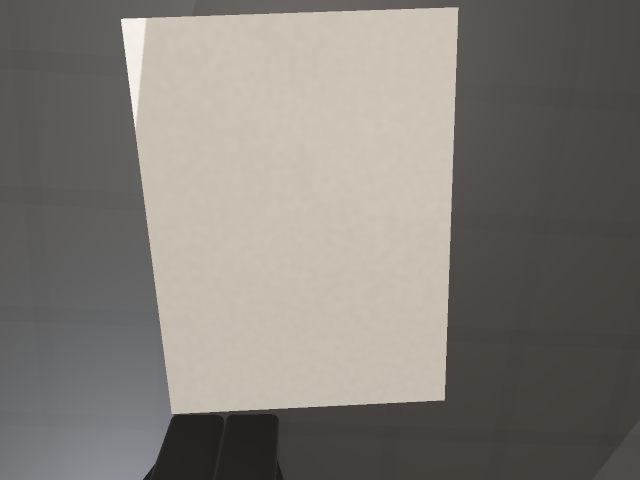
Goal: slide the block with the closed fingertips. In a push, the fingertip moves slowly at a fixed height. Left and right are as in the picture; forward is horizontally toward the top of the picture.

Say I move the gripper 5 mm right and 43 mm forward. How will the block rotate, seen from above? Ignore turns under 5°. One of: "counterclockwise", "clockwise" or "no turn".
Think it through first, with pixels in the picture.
The push goes from [227, 473] to [251, 174].
In the picture, it goes mostly up.
The center of mass is at [300, 195]. Projected to the push's height, it's at [300, 180].
The push's line passes left of the center of mass.
Pushing up, left of the center of mass, turns it clockwise.
Answer: clockwise
